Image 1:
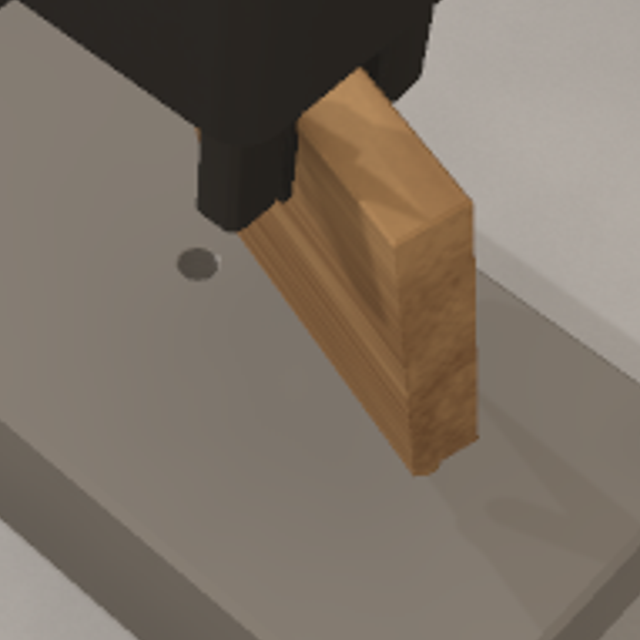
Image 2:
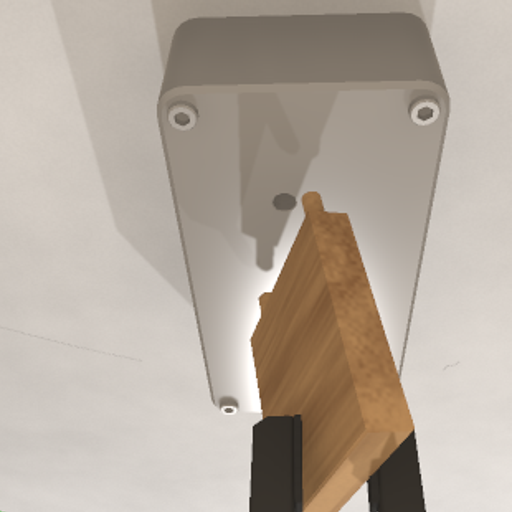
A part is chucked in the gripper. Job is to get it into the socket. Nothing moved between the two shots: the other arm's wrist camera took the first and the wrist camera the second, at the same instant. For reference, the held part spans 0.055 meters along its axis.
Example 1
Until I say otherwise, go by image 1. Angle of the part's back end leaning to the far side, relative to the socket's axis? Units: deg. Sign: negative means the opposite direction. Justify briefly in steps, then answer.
Leading end at (344, 354)
30 mm back along its center line: (324, 212)
If it were straight, that would be at (370, 195)
The difference has a component of 20.4 px to the near side
At about 7.34 px/mm, that's 20.4 / 7.34 = 2.8 mm
Its back end leans asin(2.8 / 30) = 5° that way, so its leading end points to the far side
Answer: -5
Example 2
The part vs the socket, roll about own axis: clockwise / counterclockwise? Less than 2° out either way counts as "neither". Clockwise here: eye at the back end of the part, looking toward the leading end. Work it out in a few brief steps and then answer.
Across its leading end, its midline runs from (329, 362) to (358, 346)
Matched to the socket, that would run from (333, 365) to (355, 343)
So it's rolled about 18° clockwise
Answer: Clockwise
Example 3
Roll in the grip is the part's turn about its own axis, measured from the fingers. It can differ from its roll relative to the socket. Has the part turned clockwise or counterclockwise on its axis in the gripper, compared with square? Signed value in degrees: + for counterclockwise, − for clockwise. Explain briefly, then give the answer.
Across its leading end, its midline runs from (329, 362) to (358, 346)
Square in the fingers, that would run from (333, 365) to (354, 342)
So it's rolled about 18° clockwise
Answer: -18
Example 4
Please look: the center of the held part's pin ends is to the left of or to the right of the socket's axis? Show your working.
Leading end at (344, 354), socket at (300, 341)
Gap along the axis ≈ 4.3 mm
Pushed straight in, it lands at (340, 374)
Its miss has a component of 44.2 px right
Scale that way ≈ 8.19 px/mm
Offset = 44.2 / 8.19 = 5.4 mm
Answer: Right
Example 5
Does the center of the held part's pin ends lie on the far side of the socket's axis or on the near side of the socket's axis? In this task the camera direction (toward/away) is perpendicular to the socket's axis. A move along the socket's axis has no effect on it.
Near side
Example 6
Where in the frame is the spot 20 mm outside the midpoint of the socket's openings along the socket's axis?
(313, 241)
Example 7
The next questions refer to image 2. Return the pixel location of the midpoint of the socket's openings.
(286, 256)
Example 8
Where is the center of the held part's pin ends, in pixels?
(286, 250)
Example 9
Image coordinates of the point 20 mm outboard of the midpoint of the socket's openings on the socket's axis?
(286, 322)
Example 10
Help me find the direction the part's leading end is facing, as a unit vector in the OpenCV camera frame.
[-0.16, -0.76, 0.63]
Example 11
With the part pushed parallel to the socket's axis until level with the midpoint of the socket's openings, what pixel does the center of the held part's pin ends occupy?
(286, 236)
